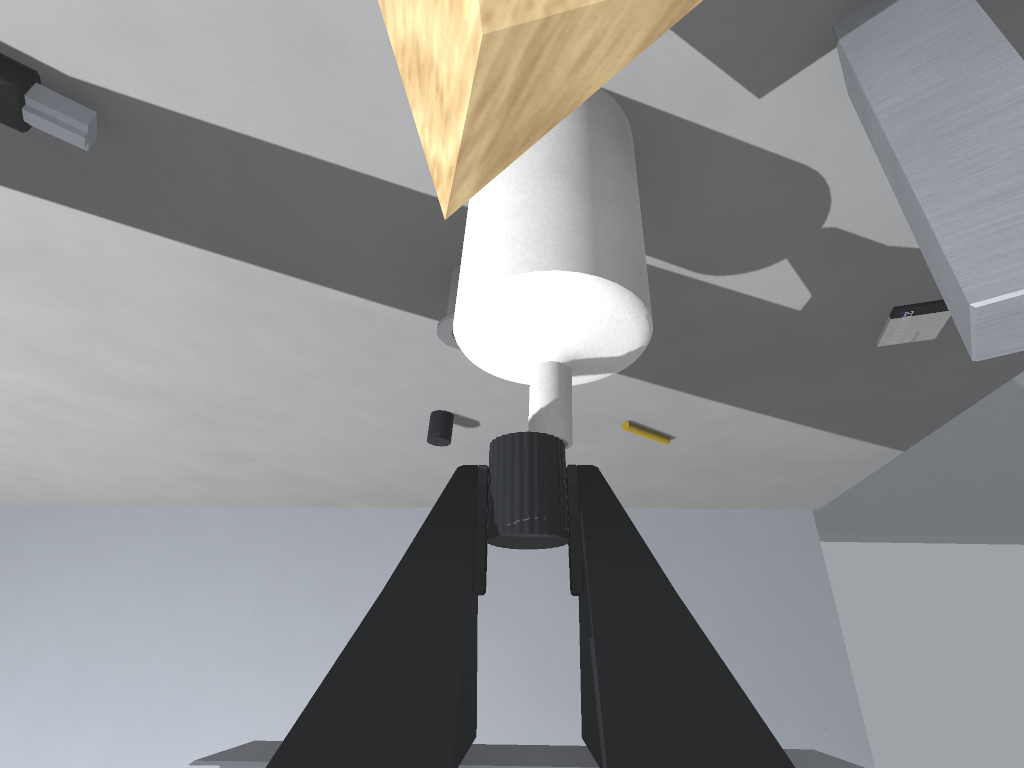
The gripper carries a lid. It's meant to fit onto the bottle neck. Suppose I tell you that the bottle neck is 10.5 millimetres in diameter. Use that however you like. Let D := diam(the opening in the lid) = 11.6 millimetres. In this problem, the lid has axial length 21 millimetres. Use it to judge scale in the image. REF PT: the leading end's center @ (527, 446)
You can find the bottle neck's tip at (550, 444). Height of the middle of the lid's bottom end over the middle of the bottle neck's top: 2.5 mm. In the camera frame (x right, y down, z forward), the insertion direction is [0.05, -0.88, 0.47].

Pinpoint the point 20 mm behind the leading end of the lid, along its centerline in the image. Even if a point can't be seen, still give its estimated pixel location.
(527, 537)
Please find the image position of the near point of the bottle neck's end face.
(550, 435)
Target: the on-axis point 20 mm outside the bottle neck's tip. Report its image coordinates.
(549, 531)
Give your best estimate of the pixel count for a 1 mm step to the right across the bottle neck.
4.3
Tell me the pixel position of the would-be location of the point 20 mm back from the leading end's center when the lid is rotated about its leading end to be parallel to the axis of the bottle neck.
(523, 537)
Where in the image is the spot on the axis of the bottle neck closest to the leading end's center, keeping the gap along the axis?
(550, 454)
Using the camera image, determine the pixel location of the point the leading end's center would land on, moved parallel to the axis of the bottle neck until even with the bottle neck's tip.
(527, 435)
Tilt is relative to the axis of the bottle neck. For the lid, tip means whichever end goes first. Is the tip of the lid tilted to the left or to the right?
The tip is tilted to the left.
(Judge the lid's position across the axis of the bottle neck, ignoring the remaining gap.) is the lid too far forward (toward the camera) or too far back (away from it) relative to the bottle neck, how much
too far forward, 4.8 mm
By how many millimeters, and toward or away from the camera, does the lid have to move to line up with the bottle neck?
4.8 mm away from the camera.
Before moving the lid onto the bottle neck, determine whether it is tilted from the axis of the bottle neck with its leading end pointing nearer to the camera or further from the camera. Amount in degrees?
0 deg
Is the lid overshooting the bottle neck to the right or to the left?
left
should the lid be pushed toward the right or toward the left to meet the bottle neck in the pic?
toward the right
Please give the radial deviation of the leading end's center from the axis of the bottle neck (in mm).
7.1 mm
